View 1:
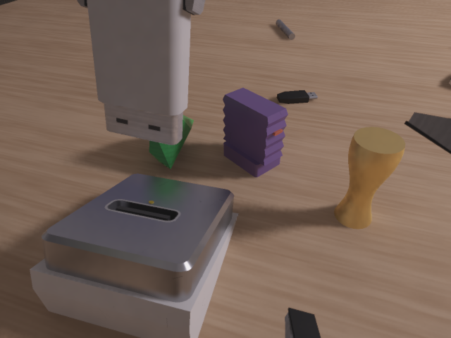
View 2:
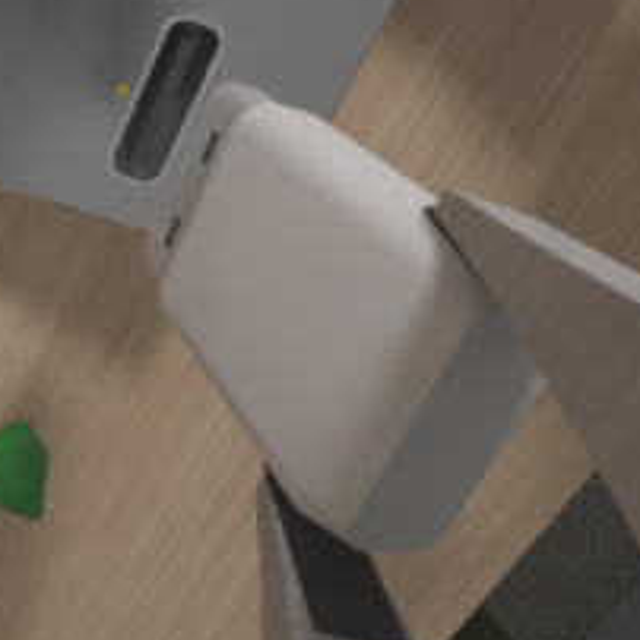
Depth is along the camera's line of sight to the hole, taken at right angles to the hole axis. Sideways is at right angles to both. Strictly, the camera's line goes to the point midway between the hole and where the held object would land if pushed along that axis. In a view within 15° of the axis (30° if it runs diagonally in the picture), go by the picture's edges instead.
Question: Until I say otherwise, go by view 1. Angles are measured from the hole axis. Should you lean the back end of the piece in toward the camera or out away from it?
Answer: away
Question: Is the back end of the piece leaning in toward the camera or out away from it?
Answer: toward
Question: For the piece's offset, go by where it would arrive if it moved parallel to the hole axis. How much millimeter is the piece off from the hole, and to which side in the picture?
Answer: 0.7 mm to the right
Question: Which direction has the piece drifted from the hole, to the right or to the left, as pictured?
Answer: It has drifted to the right.
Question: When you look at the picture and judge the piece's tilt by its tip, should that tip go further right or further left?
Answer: The tip should go further left.
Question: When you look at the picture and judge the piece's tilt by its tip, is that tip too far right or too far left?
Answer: The tip is too far right.
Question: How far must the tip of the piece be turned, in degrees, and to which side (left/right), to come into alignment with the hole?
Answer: 2 degrees, left
